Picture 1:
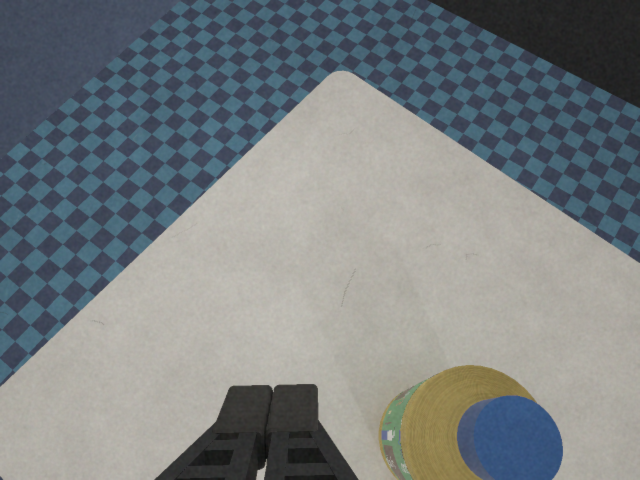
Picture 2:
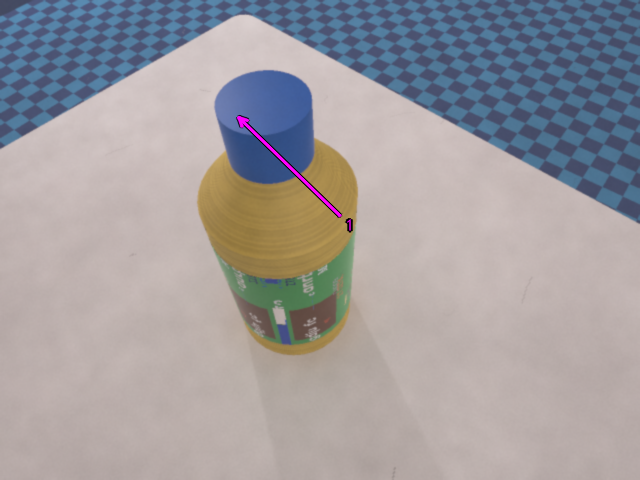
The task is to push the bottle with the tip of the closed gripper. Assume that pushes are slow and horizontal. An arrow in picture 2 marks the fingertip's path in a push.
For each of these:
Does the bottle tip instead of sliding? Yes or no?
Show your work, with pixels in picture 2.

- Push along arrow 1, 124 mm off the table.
Center of mass: (286, 246)
Path: (339, 215) to (239, 117)
The push is 124 mm up, and the edge of the base is 29 mm past the center of mass.
Tipping takes table friction over about 0.2, and most tables have more.
Answer: Yes
